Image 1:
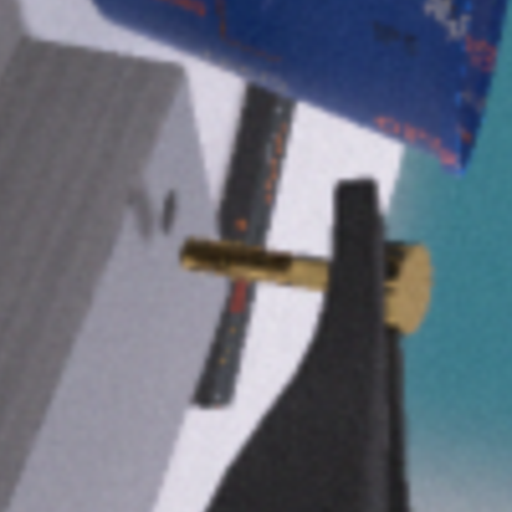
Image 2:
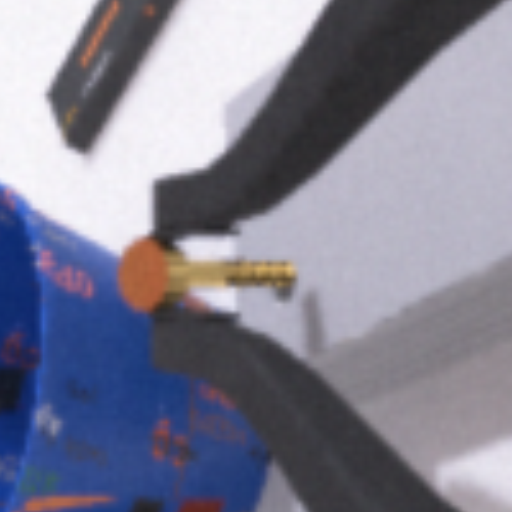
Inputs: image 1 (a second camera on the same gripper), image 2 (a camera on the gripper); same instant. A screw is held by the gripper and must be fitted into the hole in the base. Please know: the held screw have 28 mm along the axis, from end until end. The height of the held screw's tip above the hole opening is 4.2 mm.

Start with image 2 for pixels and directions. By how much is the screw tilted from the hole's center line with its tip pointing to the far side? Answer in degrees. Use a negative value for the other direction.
14
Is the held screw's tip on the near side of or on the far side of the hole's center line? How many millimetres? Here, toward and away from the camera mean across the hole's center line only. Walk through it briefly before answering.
Image 2: tip at x=286, y=273, hole at x=282, y=286
Image 1: tip at x=187, y=253, hole at x=170, y=210
Let g be the gap along the axis, d the offset away from image 2's camera, and s the offset downward in image 2
s ≈ -1.8 mm
In image 2 it looks -0.1 mm out along the axis: 0.8 g + 0.6 d = -0.1
In image 1 it looks 4.4 mm across the axis (down is positive): -0.47 d - 0.88 s = 4.4
Solving: g = 4.4 mm, d = -6.0 mm
=> near side, 6.0 mm
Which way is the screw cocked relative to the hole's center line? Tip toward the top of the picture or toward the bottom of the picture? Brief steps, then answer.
Tip at x=286, y=273
20 mm back along its center line: x=187, y=273
If it were straight, that would be at x=170, y=243
The difference has a component of 25.4 px toward the bottom of the picture
At about 7.53 px/mm, that's 25.4 / 7.53 = 3.4 mm
Its tail end leans asin(3.4 / 20) = 10° that way, so its tip points toward the top of the picture
=> up
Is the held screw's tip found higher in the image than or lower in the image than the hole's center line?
higher
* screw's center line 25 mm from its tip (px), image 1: x=387, y=285
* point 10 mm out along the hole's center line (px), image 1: x=252, y=226
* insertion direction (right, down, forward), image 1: [-0.97, -0.17, 0.14]
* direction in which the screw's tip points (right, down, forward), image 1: [-0.90, -0.09, 0.42]
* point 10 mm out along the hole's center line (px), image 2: x=228, y=271
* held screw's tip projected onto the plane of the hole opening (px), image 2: x=309, y=280
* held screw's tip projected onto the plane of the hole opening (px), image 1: x=152, y=246
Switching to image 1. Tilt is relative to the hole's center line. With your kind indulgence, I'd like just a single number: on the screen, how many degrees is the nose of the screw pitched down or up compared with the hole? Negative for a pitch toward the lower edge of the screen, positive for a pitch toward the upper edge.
-2°
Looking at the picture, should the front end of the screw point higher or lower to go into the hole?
higher
